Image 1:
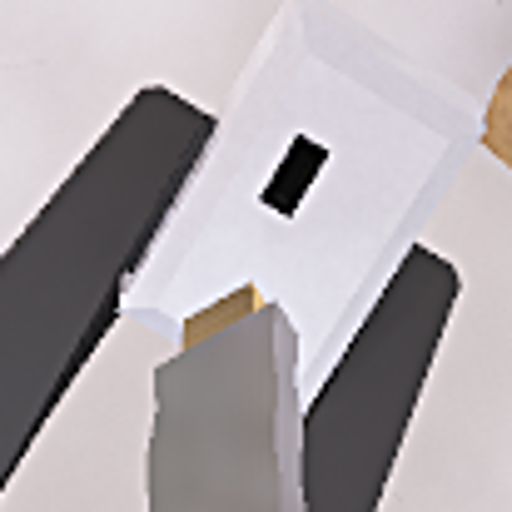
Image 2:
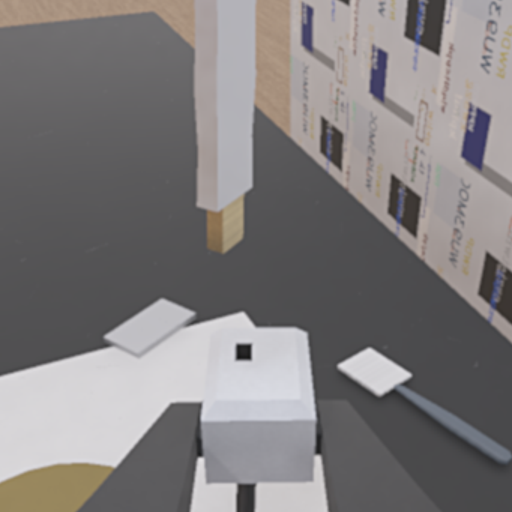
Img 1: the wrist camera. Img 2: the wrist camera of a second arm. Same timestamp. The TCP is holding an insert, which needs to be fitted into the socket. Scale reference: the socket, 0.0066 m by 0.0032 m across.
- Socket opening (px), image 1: x=294, y=176
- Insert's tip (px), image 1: x=227, y=314
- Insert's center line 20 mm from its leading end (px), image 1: x=225, y=419
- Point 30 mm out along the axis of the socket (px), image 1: x=303, y=264
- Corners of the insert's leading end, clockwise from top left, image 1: x=183, y=318, x=252, y=279, x=270, y=309, x=202, y=348
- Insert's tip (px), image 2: x=225, y=243
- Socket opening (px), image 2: x=243, y=352
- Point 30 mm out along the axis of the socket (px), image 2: x=238, y=188
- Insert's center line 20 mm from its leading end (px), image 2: x=225, y=111
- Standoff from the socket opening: 23.8 mm
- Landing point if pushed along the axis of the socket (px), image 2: x=231, y=373
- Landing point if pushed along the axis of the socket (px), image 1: x=227, y=239

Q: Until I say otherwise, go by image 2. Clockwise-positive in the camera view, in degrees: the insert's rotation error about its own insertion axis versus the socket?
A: 28°

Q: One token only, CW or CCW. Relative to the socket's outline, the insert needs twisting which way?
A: CCW

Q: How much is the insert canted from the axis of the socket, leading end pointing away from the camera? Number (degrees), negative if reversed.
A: 5

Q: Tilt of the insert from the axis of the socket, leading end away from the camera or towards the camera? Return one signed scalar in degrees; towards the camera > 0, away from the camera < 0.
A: -5

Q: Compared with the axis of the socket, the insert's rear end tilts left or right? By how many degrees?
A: 3° right

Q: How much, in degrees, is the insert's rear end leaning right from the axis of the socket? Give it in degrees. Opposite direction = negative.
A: 3

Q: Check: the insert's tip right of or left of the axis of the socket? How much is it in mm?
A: 2.4 mm left

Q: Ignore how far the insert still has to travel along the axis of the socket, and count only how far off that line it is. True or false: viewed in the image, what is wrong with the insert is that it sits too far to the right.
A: False

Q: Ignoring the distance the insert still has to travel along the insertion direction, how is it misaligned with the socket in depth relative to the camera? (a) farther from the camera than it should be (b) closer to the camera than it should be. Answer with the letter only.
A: b

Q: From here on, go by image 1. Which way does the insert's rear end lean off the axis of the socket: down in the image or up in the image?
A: Down

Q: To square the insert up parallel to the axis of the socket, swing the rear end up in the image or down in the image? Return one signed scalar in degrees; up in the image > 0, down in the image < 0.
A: 6
